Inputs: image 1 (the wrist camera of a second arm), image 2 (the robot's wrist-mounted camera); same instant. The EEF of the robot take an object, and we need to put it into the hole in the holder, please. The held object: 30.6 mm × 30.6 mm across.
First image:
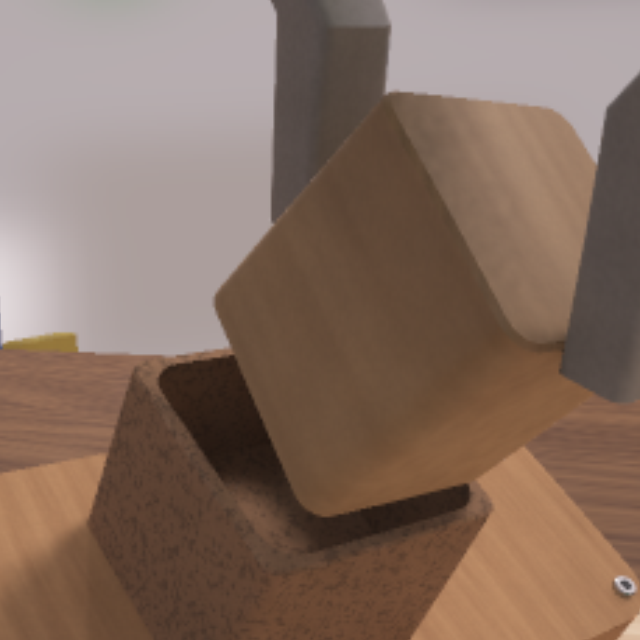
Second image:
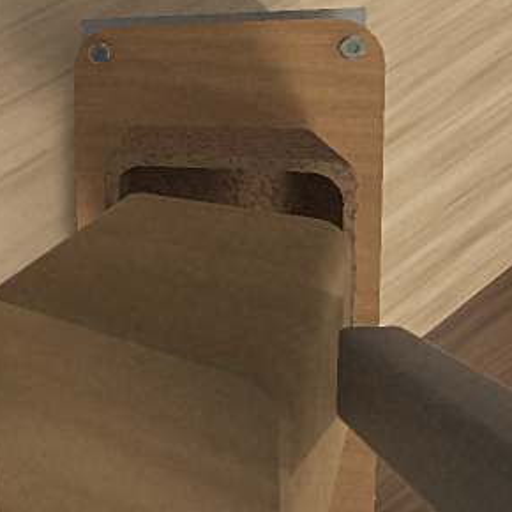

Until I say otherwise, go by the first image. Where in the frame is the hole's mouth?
(316, 436)

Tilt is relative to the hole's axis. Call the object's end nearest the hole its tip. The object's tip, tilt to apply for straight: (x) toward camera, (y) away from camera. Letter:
x

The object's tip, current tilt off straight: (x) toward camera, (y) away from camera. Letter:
y

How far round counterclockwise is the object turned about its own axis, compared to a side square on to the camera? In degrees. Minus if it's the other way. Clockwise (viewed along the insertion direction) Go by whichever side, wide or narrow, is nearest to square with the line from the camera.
-24

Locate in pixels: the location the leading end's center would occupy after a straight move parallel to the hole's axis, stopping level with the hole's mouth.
(329, 433)

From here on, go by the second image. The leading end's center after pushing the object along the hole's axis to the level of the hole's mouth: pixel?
(222, 284)

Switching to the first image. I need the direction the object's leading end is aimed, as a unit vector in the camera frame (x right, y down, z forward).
[-0.50, 0.51, 0.70]

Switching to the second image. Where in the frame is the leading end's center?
(224, 306)

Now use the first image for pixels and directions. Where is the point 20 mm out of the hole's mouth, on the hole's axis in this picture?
(373, 312)

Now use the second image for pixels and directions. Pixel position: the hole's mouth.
(222, 271)

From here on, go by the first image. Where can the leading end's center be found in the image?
(350, 388)

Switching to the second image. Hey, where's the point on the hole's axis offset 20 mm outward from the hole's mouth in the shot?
(229, 334)

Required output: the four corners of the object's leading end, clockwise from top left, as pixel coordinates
(124, 192), (346, 226), (343, 440), (132, 368)

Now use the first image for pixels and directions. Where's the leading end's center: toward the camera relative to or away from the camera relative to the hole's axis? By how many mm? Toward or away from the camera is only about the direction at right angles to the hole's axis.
Away, 2 mm

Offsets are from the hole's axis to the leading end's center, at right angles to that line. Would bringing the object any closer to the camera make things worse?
No

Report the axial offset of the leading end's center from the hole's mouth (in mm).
8 mm

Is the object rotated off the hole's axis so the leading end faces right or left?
Left

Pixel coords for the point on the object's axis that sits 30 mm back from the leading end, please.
(507, 246)

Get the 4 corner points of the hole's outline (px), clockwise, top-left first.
(146, 368), (346, 337), (484, 501), (277, 562)

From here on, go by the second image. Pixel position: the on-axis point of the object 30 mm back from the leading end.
(137, 436)

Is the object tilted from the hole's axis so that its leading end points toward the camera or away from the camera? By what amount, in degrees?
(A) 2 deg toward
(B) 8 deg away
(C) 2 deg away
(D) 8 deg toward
A

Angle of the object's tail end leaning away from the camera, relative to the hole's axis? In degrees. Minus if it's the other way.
2
